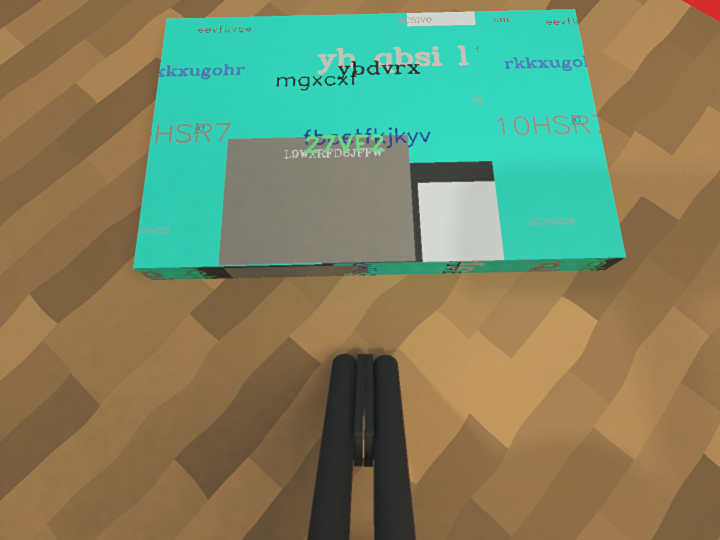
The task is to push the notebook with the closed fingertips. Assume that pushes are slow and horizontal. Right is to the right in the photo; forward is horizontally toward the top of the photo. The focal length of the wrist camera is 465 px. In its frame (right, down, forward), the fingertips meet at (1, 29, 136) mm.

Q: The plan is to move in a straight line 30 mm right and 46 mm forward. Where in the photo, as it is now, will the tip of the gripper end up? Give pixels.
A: (457, 221)

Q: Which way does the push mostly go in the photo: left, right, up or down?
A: up

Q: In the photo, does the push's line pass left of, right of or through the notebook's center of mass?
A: Right of it

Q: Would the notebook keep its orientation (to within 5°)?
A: No

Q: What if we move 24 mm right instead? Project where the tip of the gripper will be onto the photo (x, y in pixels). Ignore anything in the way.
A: (446, 367)

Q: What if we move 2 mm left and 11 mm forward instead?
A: (357, 330)
